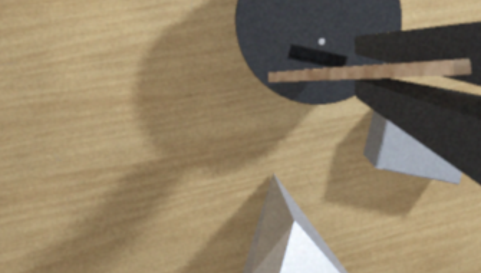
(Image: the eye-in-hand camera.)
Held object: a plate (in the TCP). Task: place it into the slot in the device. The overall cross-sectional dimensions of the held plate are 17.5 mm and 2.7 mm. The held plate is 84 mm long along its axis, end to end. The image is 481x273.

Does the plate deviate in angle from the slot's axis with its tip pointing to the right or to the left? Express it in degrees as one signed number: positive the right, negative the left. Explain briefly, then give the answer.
Tip at [293, 75]
50 mm back along its center line: [383, 70]
If it were straight, that would be at [317, 100]
The difference has a component of 68.7 px to the right
At about 4.13 px/mm, that's 68.7 / 4.13 = 16.6 mm
Its back end leans asin(16.6 / 50) = 19° that way, so its tip points to the left
=> -19
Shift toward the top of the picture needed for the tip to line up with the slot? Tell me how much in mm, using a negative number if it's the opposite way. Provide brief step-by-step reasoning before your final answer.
Tip at [293, 75], slot at [317, 57]
Gap along the axis ≈ 5.8 mm
Pushed straight in, it lands at [291, 73]
Its miss has a component of 14.6 px toward the bottom of the picture
Scale that way ≈ 3.04 px/mm
Offset = 14.6 / 3.04 = 4.8 mm
=> 4.8
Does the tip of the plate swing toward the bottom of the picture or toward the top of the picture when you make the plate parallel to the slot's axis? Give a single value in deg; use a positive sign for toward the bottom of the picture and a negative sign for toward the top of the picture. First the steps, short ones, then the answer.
Tip at [293, 75]
50 mm back along its center line: [383, 70]
If it were straight, that would be at [317, 100]
The difference has a component of 26.3 px toward the top of the picture
At about 4.31 px/mm, that's 26.3 / 4.31 = 6.1 mm
Its back end leans asin(6.1 / 50) = 7° that way, so its tip points toward the bottom of the picture
=> -7
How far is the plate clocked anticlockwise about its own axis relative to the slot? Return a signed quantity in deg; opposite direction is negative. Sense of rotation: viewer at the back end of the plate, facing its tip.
15
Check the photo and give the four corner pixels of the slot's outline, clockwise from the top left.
[291, 44], [347, 56], [343, 71], [287, 59]
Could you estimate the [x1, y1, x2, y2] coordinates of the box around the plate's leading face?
[267, 69, 317, 81]
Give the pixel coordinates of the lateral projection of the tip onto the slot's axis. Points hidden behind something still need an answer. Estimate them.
[320, 59]
